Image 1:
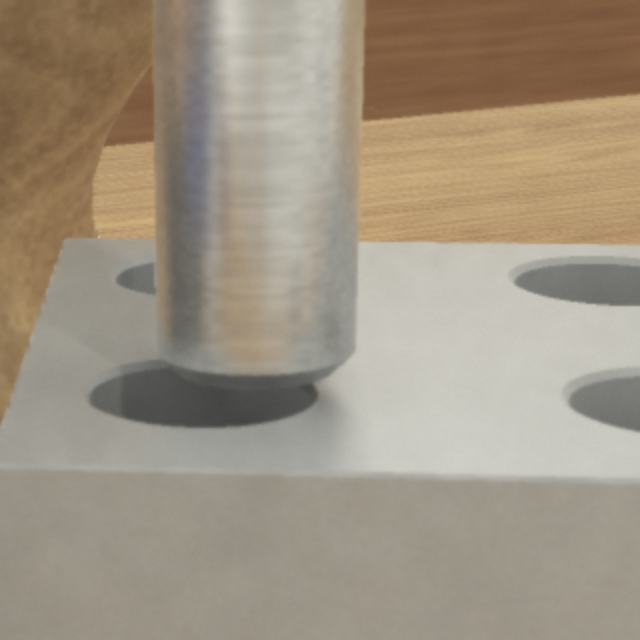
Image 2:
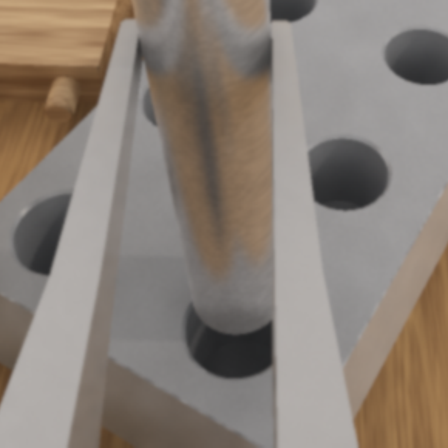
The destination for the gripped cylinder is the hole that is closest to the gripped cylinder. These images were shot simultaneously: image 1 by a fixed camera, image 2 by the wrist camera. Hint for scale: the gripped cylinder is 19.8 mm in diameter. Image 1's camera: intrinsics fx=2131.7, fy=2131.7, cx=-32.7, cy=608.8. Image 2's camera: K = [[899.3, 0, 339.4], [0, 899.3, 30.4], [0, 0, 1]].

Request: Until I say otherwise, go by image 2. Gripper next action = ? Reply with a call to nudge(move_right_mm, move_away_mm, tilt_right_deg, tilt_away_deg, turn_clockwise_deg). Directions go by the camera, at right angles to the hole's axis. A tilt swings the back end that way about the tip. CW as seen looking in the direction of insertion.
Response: nudge(-0.8, -6.2, 2, 1, 0)
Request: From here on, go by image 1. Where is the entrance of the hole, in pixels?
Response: [199, 391]
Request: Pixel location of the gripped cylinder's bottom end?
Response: [255, 367]
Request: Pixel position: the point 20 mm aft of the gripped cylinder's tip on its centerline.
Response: [256, 166]
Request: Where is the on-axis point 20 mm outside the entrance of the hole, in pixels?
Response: [204, 190]
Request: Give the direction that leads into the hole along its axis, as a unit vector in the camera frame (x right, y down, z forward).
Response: [0.02, 0.92, 0.39]
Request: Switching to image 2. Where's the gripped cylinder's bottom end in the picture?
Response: [239, 295]
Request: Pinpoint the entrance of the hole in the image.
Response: [237, 326]
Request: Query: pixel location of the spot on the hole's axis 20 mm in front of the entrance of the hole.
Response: [234, 274]
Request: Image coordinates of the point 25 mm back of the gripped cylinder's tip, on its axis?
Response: [231, 229]
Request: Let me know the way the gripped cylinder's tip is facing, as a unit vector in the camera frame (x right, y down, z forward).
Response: [-0.01, 0.72, 0.70]
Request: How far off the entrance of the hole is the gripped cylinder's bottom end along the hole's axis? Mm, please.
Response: 1.6 mm
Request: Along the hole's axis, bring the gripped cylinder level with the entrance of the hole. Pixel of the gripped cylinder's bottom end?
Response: [239, 299]
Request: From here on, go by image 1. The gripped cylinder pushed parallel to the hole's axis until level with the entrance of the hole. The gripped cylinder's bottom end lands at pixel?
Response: [254, 383]
